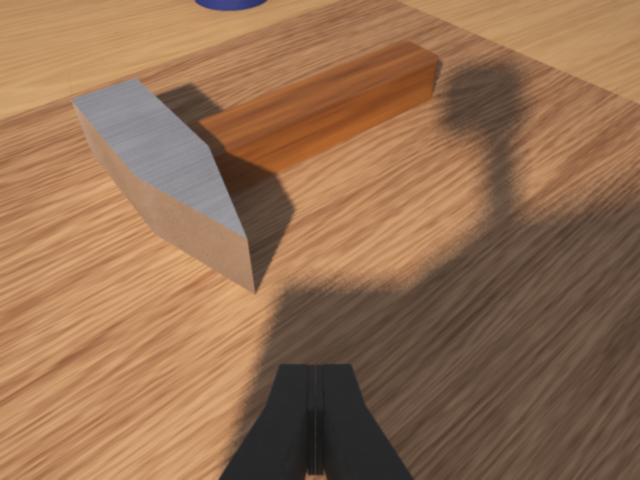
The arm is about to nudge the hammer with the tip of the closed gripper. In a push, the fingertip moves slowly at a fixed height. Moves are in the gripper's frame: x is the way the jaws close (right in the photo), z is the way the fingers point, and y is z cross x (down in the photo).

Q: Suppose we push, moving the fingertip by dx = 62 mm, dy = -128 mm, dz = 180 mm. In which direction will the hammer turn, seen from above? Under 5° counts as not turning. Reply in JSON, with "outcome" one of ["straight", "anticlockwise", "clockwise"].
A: {"outcome": "anticlockwise"}

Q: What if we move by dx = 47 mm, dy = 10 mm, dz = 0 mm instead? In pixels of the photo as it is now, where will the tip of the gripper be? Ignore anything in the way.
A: (467, 420)

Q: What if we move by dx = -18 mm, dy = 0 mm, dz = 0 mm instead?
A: (256, 395)

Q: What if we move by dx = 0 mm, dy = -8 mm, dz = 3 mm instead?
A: (315, 362)
